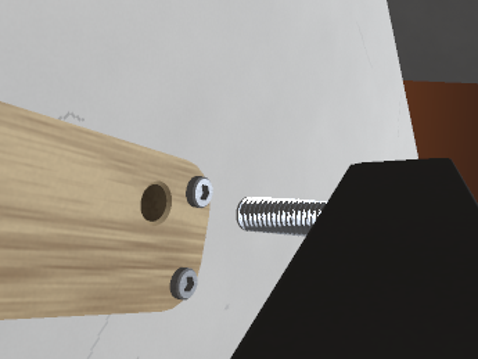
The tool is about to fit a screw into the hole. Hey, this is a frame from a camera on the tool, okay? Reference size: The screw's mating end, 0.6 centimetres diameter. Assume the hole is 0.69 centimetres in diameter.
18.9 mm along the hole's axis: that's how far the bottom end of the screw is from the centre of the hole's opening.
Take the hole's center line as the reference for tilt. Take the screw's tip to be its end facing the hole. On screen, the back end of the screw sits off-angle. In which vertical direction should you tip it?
Down
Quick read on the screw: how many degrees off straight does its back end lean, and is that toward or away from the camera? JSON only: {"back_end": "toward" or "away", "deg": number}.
{"back_end": "toward", "deg": 7}
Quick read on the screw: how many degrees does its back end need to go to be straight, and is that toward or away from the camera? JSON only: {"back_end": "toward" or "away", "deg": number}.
{"back_end": "away", "deg": 7}
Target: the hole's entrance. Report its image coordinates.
x=156, y=203
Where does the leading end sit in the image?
x=246, y=213
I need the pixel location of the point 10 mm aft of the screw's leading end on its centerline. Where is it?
x=295, y=217
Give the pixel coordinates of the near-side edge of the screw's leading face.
x=235, y=212
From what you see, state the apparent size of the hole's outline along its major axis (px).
38
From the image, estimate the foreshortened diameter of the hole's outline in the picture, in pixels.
26
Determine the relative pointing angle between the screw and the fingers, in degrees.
67
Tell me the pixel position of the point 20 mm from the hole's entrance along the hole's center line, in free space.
x=251, y=216
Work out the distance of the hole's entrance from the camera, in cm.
11.9 cm
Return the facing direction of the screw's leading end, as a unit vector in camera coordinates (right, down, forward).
[-0.89, -0.06, 0.45]
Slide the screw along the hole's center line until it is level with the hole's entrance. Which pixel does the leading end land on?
x=156, y=201
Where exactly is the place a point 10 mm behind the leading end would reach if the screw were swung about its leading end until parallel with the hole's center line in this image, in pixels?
x=298, y=220
